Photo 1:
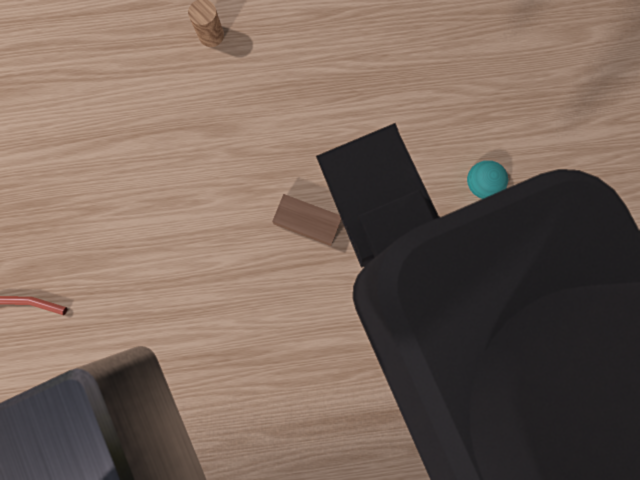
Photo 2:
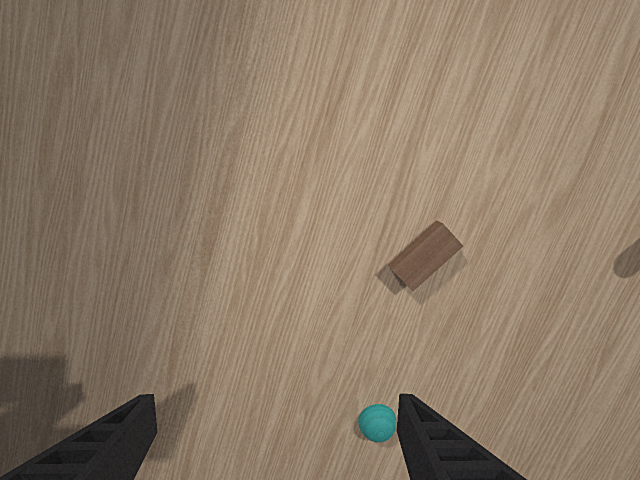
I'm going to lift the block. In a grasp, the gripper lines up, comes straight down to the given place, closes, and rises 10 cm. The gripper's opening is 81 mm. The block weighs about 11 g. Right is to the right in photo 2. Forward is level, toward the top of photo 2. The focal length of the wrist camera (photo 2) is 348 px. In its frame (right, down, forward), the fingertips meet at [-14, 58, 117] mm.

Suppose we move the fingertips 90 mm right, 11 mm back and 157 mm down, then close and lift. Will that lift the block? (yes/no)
no

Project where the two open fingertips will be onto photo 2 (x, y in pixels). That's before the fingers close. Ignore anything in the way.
[360, 283] and [462, 284]

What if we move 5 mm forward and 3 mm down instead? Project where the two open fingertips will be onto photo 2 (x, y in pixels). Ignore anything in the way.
[157, 394] and [396, 394]

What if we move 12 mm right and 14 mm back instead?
[196, 448] and [431, 447]

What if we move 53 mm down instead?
[203, 336] and [371, 336]

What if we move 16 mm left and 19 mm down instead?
[134, 380] and [345, 380]

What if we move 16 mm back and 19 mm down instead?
[181, 414] and [384, 413]

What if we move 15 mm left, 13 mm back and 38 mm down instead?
[161, 380] and [343, 380]

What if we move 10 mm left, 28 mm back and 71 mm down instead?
[197, 367] and [345, 367]
